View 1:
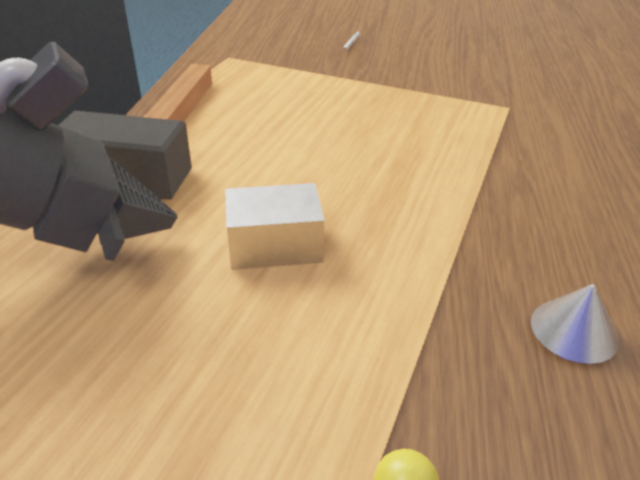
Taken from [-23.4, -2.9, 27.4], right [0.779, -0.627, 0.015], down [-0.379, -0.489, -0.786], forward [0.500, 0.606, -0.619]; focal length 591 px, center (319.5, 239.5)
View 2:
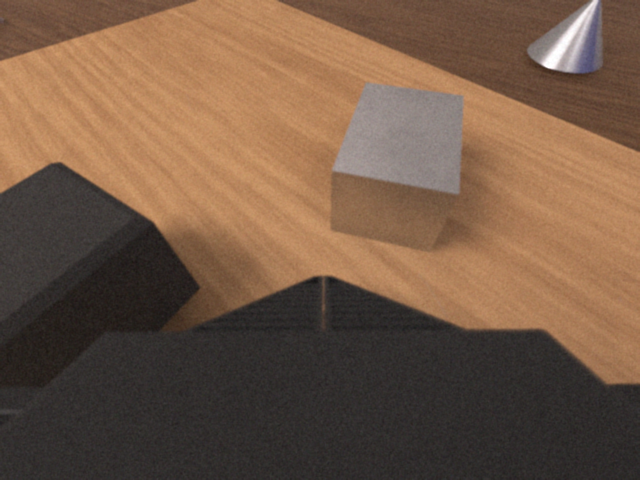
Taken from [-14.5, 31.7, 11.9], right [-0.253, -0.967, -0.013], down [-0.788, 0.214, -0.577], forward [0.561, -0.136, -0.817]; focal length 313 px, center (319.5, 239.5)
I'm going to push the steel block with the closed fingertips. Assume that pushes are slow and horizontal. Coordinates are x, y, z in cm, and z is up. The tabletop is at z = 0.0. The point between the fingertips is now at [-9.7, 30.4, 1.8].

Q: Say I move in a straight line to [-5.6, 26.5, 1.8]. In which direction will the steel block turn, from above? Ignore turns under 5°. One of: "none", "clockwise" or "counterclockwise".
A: none

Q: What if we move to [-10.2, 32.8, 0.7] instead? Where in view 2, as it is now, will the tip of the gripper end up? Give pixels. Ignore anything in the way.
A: [263, 330]

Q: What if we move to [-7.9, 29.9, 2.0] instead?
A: [324, 243]
